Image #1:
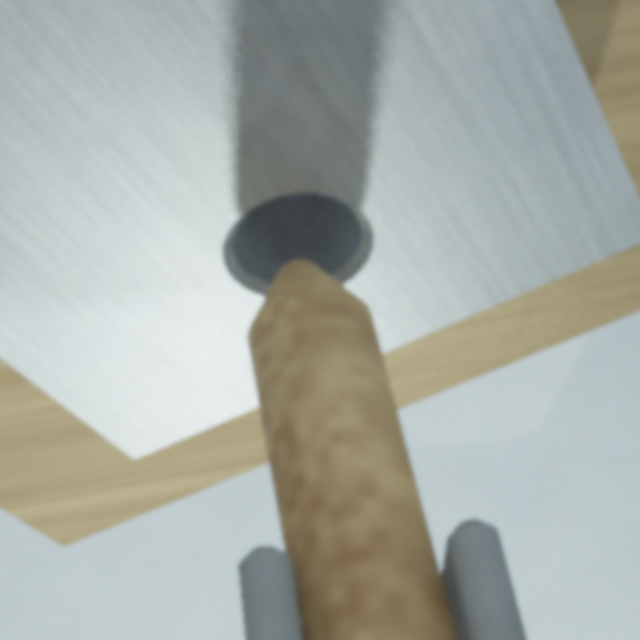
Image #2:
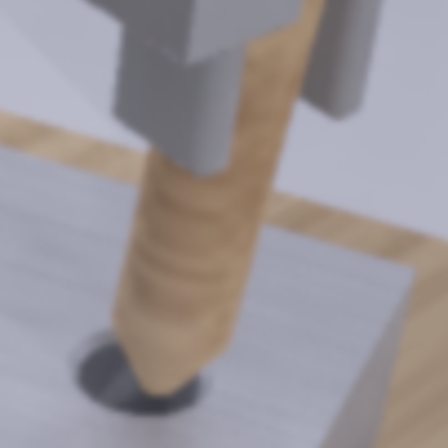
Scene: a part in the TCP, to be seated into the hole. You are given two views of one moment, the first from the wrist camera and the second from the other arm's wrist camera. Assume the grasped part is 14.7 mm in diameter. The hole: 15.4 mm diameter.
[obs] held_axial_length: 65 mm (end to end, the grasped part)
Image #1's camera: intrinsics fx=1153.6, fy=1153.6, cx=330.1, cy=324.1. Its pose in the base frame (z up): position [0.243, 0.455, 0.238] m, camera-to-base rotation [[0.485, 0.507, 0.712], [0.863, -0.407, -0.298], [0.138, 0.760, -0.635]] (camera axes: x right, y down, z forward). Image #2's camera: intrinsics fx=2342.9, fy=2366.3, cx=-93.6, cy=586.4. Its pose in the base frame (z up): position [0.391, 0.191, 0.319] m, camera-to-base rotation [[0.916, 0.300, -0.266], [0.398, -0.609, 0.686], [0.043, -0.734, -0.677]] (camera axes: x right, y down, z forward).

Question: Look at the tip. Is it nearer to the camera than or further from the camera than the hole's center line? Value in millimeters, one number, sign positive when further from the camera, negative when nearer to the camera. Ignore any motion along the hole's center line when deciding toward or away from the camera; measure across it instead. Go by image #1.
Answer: 3.4

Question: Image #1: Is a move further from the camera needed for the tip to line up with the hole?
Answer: No

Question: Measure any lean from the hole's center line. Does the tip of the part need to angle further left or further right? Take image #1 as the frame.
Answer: Further right

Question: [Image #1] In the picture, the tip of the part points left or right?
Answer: left

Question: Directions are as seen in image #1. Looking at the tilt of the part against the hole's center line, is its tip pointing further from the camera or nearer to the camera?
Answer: Nearer

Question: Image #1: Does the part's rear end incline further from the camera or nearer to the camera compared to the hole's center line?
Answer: Further

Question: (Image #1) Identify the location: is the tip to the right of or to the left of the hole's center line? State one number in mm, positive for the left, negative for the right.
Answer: 0.6
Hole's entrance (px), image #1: (298, 248)
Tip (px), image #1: (297, 271)
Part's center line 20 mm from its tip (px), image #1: (328, 411)
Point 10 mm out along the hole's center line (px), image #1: (309, 313)
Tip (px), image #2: (157, 383)
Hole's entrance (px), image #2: (140, 370)
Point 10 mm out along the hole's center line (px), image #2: (149, 303)
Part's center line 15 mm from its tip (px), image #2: (182, 283)
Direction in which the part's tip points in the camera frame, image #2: [-0.12, 0.72, 0.69]
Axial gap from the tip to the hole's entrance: 0.3 mm
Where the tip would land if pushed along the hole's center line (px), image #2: (157, 385)
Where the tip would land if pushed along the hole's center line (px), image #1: (296, 269)
